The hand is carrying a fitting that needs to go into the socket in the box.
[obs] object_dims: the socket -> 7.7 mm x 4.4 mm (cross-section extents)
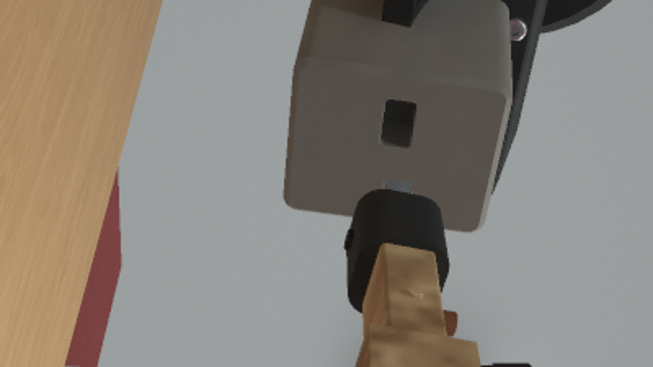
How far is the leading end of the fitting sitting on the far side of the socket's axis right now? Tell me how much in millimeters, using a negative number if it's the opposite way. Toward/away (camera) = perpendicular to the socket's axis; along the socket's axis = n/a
-1.3

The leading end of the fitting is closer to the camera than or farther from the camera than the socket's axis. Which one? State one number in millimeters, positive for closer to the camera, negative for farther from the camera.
1.3

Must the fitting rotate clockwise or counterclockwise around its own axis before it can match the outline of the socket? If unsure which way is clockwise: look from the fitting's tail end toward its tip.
counterclockwise

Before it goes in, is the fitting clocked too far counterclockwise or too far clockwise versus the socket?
clockwise

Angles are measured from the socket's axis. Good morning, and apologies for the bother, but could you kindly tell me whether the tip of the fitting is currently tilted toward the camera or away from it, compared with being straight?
Away

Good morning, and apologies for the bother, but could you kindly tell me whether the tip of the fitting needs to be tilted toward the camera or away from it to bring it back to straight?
Toward

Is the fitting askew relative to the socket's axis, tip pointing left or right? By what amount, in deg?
left, 6 degrees

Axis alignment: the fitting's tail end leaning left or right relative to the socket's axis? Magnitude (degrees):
right, 6 degrees

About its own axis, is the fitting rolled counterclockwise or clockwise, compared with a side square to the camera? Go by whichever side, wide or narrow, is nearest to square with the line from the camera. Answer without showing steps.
clockwise

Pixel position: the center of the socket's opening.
(398, 124)

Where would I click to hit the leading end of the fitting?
(390, 200)

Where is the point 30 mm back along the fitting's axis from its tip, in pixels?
(404, 352)

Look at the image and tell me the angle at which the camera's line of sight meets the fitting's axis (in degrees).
32 degrees

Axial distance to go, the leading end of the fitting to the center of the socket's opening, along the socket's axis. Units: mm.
20.2 mm

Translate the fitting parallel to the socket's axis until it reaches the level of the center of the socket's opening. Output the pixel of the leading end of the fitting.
(399, 116)

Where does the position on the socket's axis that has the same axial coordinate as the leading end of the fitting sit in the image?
(389, 209)

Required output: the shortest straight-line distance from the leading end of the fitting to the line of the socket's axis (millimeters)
1.3 mm
